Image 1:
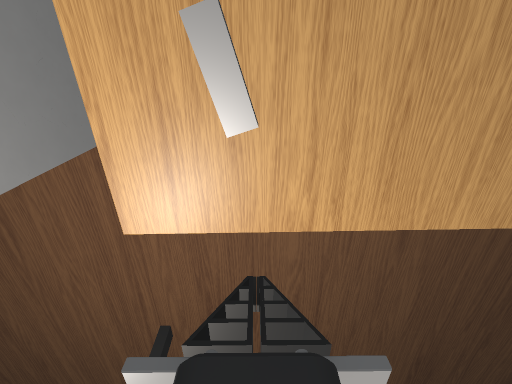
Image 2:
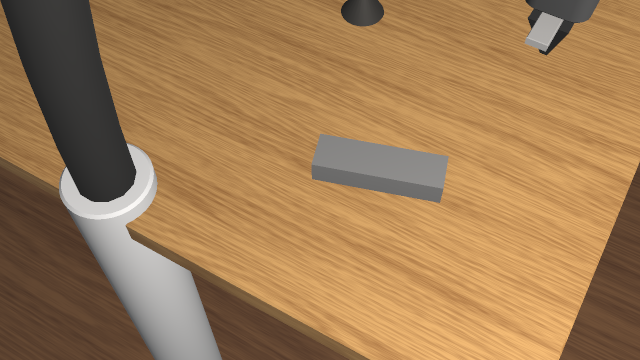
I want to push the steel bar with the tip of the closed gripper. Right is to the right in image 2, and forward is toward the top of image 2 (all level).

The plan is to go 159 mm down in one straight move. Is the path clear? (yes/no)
yes
